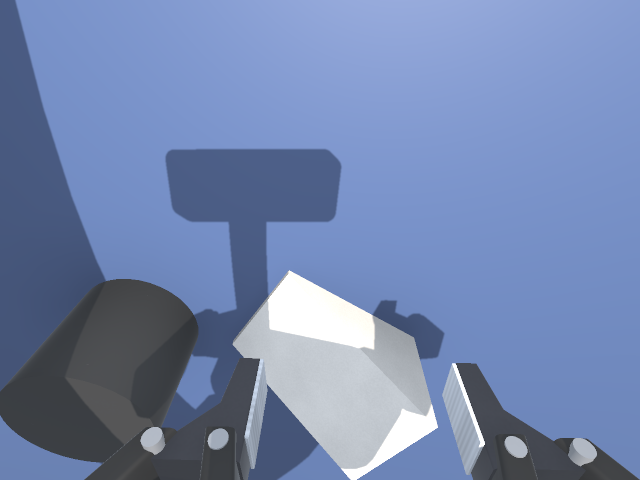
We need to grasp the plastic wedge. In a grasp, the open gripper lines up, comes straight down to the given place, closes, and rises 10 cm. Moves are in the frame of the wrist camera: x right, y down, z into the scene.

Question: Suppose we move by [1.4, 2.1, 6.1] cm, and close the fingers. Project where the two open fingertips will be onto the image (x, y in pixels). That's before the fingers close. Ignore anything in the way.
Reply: [314, 368] and [428, 371]

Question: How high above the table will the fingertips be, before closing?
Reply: 1.6 cm

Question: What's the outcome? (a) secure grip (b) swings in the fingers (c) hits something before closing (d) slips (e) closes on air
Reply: c

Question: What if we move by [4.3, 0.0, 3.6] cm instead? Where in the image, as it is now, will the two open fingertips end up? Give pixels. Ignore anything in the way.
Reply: [386, 340] and [521, 343]

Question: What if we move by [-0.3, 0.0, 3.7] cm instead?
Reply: [272, 339] and [405, 342]

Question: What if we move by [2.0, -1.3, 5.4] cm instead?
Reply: [329, 300] and [449, 303]
